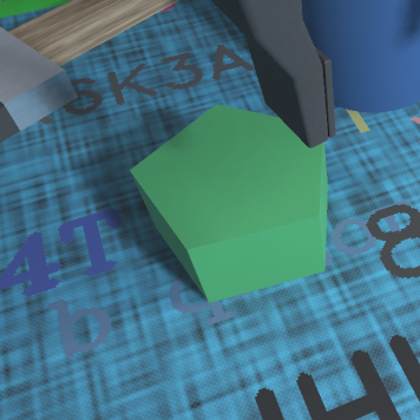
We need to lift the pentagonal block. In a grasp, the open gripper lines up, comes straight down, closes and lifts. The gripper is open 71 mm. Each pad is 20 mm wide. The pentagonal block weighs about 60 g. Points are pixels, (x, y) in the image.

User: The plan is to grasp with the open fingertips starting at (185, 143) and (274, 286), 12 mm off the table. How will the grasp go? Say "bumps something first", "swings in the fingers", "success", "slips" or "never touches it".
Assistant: success
